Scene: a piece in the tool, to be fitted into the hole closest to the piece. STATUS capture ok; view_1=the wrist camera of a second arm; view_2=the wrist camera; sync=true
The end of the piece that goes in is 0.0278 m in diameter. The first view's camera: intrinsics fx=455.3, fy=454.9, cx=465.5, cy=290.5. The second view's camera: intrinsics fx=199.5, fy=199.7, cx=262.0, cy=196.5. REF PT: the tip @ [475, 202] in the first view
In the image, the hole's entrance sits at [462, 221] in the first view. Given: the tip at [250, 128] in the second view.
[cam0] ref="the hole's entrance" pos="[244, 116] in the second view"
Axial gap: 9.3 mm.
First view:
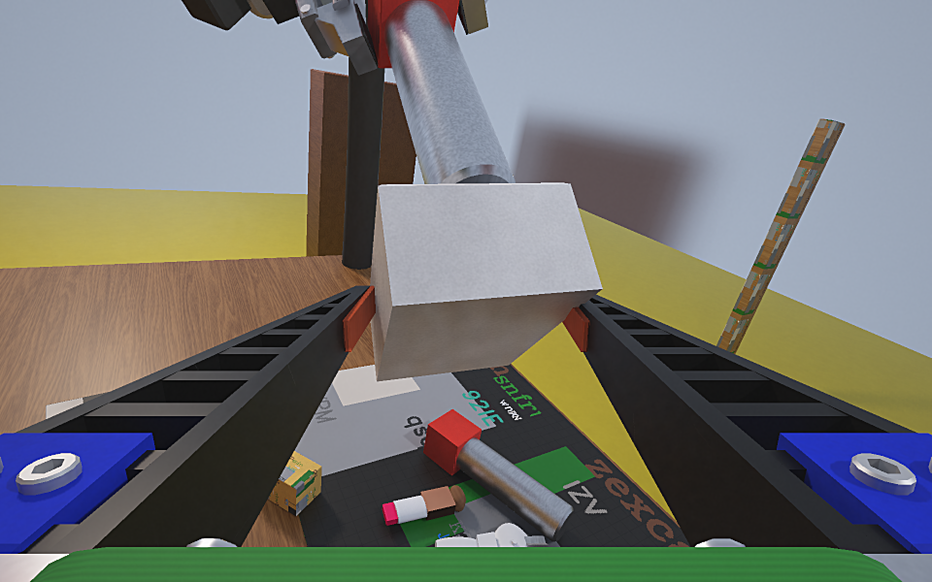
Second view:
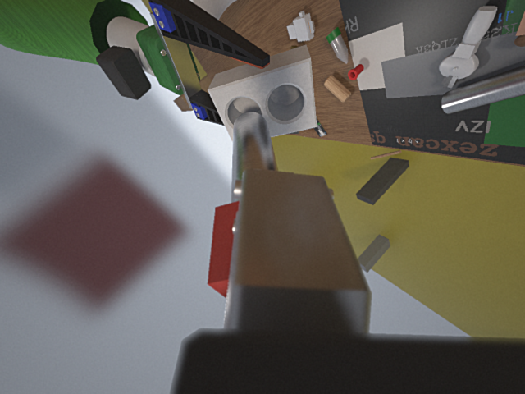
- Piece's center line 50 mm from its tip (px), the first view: [440, 100]
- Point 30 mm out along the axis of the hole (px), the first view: [447, 140]
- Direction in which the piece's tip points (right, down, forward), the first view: [0.25, 0.84, -0.48]
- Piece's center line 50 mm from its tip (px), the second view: [254, 165]
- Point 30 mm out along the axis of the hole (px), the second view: [240, 137]
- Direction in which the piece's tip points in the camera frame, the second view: [-0.09, -0.71, 0.70]
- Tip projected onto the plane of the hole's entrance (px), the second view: [251, 122]
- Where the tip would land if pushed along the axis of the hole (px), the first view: [480, 227]

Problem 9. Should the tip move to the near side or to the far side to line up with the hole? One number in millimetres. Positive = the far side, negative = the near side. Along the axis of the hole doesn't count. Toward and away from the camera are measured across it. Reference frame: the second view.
-4

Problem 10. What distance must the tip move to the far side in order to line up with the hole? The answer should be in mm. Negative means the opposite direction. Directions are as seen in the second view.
-4

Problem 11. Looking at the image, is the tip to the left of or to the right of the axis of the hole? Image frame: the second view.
Right

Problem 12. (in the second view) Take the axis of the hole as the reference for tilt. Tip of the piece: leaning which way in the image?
Left

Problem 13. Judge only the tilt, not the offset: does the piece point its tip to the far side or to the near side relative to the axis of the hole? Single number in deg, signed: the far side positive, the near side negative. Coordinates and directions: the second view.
+7

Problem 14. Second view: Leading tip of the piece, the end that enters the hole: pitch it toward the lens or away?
Toward the lens
